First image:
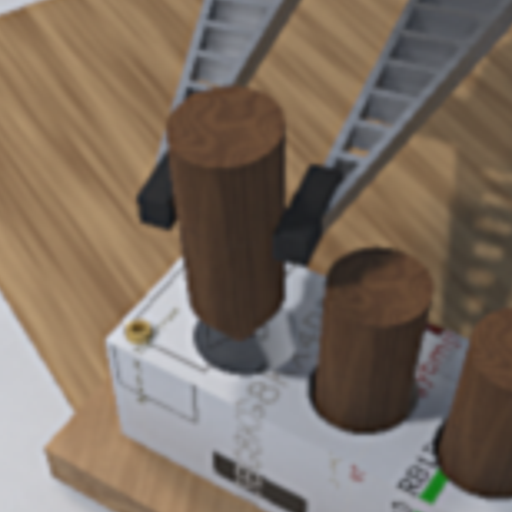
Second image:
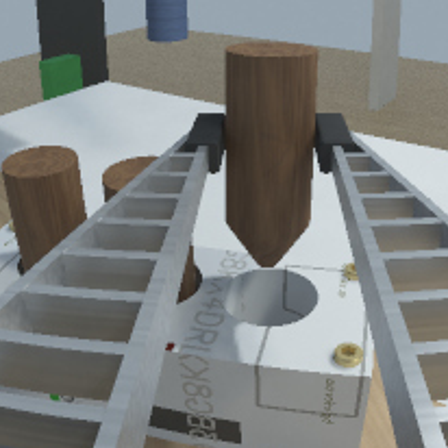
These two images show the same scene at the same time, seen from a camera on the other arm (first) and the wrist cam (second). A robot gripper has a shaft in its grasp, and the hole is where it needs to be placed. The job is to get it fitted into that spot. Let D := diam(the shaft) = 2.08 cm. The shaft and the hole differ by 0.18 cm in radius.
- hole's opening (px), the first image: (245, 334)
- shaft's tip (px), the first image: (239, 332)
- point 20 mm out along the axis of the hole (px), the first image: (245, 269)
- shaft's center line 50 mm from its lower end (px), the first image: (226, 146)
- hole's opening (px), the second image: (269, 295)
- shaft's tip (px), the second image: (267, 262)
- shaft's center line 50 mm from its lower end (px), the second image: (271, 68)
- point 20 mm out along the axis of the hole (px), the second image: (269, 228)
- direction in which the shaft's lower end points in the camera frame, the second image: [-0.02, 0.97, 0.24]
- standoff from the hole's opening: 6.6 mm
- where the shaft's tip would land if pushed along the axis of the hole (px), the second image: (267, 283)
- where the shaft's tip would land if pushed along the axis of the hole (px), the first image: (239, 352)

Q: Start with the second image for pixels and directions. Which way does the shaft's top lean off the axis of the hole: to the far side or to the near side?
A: far side

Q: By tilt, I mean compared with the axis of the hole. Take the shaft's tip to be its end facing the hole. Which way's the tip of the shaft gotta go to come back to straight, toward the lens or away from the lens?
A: Away

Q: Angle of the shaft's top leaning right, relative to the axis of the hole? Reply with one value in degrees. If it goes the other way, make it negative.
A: 1.2

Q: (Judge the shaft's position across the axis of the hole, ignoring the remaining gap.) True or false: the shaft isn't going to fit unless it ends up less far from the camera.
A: True

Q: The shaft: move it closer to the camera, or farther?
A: Closer

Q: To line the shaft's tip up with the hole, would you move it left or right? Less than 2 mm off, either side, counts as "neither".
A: neither

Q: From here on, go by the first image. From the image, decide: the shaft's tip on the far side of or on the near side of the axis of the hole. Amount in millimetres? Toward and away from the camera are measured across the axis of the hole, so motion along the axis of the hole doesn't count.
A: near side, 5.2 mm
